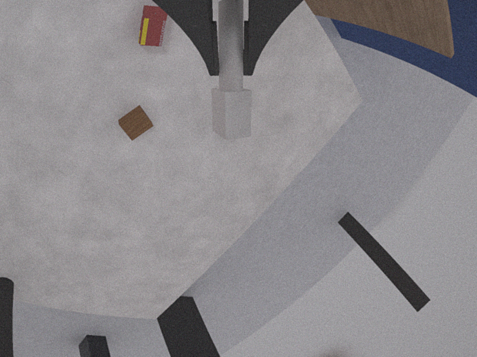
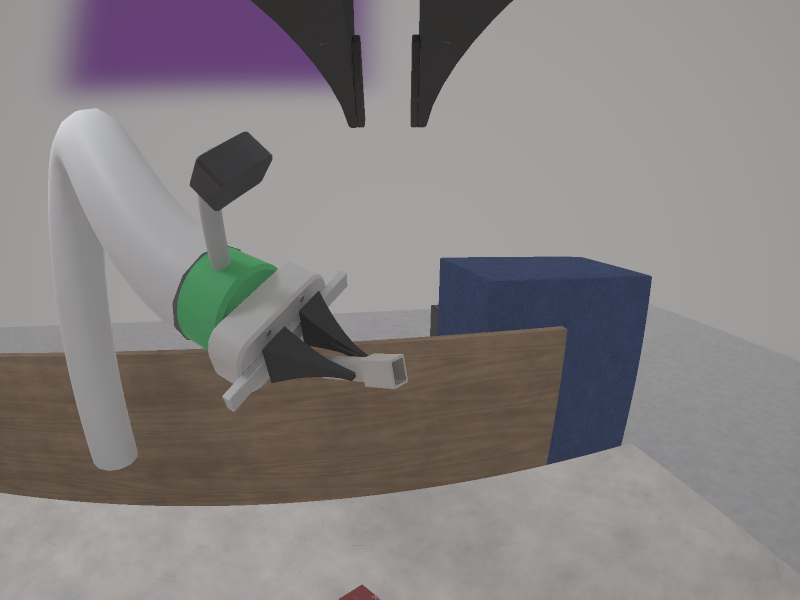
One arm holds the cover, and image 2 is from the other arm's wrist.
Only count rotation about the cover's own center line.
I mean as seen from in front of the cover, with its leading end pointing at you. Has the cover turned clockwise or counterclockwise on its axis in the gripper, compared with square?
clockwise
